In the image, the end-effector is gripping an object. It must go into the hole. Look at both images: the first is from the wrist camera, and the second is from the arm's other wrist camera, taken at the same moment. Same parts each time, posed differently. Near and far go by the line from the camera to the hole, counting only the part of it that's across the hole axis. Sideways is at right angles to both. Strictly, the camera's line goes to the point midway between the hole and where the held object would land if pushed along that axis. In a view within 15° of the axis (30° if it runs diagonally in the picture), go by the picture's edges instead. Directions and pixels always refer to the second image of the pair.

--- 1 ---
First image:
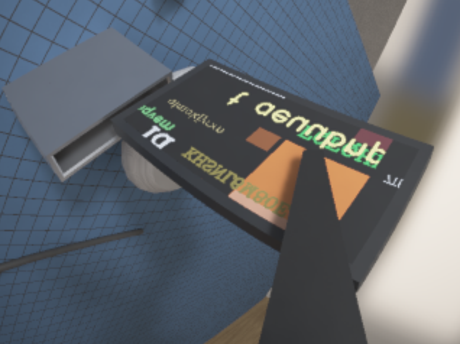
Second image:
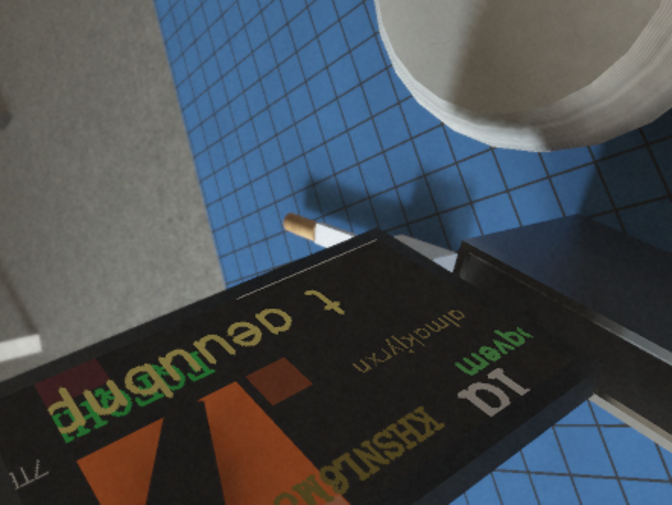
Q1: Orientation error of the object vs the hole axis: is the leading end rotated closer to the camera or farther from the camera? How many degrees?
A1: closer, 6.3°
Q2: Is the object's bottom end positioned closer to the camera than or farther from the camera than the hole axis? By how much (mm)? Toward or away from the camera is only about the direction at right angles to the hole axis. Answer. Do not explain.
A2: farther, 21 mm
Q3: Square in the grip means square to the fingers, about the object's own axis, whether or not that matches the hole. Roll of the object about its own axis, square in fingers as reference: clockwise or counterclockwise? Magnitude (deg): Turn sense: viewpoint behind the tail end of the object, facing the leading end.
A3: clockwise, 0.2°
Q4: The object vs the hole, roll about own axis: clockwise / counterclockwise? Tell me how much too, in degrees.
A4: clockwise, 1.9°
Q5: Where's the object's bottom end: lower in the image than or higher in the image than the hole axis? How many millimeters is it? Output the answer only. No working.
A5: higher, 21 mm
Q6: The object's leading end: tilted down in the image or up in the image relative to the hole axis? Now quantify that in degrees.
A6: up, 7.1°

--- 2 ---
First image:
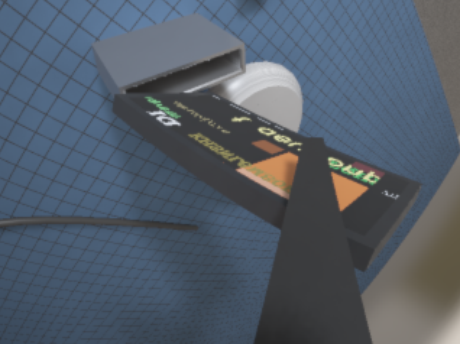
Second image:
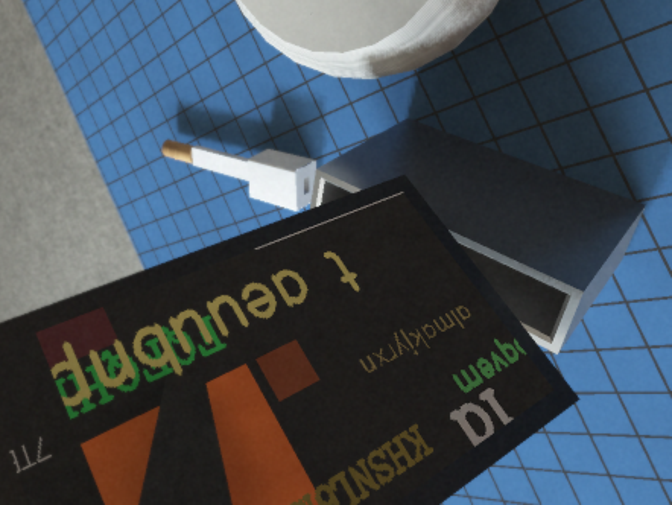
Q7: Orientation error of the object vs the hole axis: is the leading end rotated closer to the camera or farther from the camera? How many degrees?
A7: closer, 6.1°
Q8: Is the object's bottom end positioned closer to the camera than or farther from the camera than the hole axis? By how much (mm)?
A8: closer, 9 mm
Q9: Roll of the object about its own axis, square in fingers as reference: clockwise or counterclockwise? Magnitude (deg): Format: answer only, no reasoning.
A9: clockwise, 30.1°
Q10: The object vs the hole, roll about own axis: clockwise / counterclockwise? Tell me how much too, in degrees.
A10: clockwise, 26.5°
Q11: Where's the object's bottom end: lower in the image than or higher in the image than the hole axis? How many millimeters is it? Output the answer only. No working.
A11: lower, 14 mm
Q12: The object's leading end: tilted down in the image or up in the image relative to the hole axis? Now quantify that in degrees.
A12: down, 11.2°

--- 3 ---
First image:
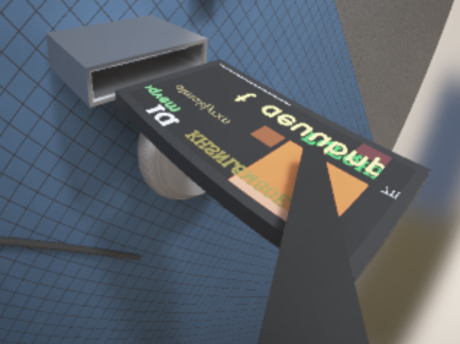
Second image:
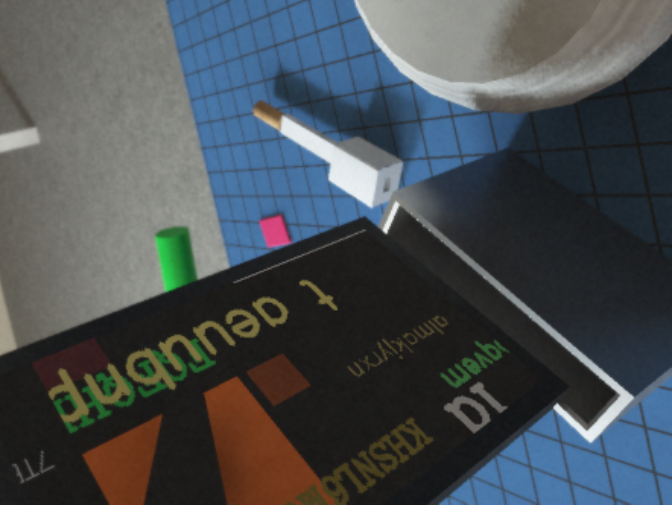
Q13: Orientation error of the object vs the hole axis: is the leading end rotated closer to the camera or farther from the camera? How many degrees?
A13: farther, 5.4°
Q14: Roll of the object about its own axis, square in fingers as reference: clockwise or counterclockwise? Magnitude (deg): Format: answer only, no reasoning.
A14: clockwise, 12.8°
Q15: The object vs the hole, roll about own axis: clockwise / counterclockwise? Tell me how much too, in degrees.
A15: counterclockwise, 1.4°
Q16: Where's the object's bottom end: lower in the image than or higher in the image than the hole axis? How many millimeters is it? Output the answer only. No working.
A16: higher, 4 mm

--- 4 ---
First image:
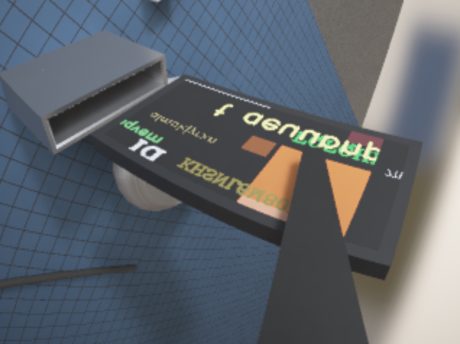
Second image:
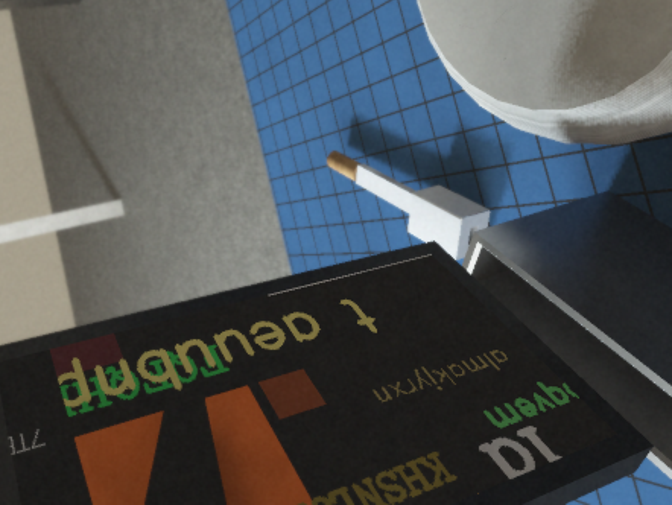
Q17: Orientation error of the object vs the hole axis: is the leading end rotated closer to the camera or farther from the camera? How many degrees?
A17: closer, 1.5°
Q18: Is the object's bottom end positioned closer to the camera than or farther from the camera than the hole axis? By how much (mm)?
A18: farther, 1 mm
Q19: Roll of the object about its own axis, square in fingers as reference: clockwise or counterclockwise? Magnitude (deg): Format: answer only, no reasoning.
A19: clockwise, 7.4°
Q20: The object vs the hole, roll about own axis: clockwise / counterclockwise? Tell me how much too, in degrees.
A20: clockwise, 0.5°
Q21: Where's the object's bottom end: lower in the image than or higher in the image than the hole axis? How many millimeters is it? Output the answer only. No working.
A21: higher, 9 mm
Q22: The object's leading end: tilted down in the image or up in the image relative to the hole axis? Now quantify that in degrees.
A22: down, 3.1°

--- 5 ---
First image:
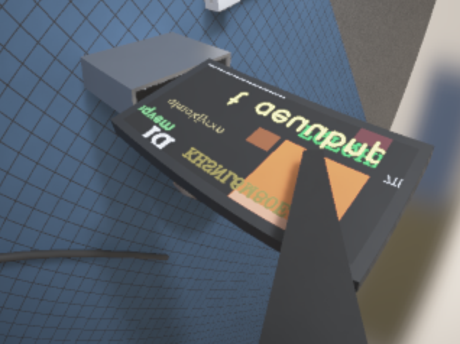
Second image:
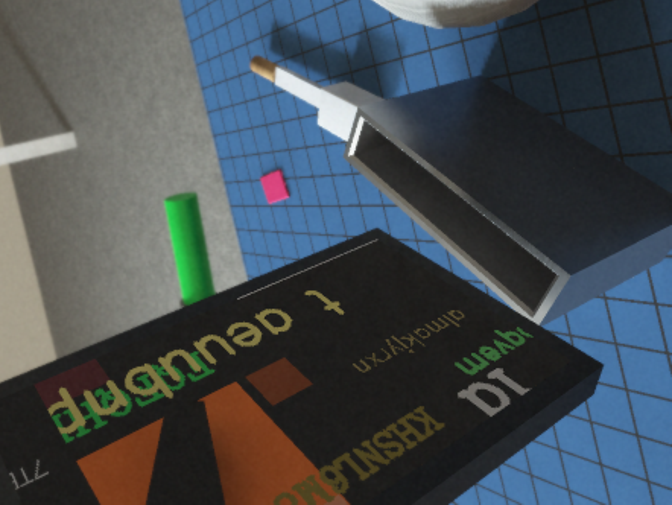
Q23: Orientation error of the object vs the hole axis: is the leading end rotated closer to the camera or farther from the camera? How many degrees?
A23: farther, 2.6°
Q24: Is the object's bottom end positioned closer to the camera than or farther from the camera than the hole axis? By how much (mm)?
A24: closer, 6 mm
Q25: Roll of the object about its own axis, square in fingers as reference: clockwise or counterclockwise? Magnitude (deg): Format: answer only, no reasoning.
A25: 0.0°
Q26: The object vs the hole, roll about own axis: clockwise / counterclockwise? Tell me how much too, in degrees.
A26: counterclockwise, 12.5°
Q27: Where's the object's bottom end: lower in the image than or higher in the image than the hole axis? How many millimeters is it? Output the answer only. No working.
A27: lower, 25 mm
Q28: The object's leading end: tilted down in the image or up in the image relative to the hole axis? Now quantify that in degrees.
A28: up, 1.6°
